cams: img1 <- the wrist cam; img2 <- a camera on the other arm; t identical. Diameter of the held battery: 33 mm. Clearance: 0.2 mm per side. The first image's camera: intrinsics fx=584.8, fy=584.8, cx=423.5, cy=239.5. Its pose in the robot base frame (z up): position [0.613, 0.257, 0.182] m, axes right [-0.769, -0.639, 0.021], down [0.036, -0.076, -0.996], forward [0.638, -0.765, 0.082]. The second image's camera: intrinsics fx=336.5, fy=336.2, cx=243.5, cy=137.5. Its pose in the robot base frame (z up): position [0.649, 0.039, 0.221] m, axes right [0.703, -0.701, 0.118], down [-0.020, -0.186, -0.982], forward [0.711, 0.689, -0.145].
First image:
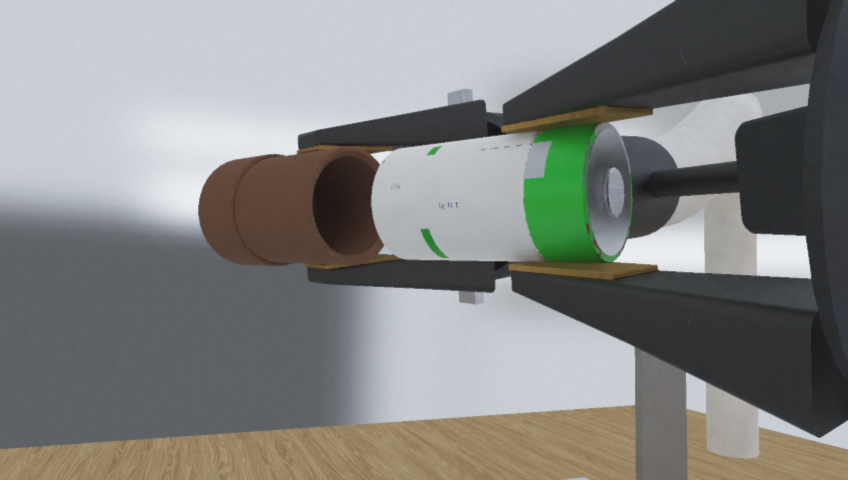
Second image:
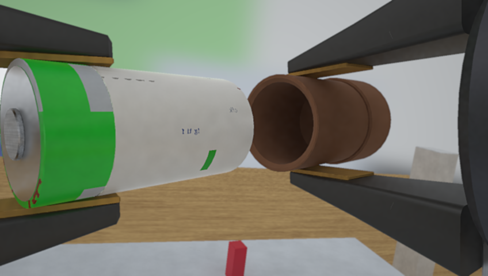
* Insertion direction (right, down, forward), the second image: [0.71, -0.06, 0.70]
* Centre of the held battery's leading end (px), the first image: (407, 204)
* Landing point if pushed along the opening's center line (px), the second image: (268, 124)
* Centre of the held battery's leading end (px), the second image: (219, 126)
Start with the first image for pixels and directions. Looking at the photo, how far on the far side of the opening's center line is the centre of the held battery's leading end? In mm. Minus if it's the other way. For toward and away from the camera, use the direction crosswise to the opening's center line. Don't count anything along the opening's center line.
-3.9
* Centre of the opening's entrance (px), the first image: (354, 206)
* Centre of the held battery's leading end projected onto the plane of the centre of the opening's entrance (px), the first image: (346, 207)
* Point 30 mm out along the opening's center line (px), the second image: (219, 125)
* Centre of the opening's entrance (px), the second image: (276, 123)
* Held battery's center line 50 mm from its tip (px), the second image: (70, 132)
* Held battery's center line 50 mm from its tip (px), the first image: (566, 195)
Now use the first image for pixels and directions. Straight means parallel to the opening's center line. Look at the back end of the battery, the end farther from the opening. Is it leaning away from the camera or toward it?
Away
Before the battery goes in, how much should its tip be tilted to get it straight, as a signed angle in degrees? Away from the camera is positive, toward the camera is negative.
+3°
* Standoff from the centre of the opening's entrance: 26.9 mm
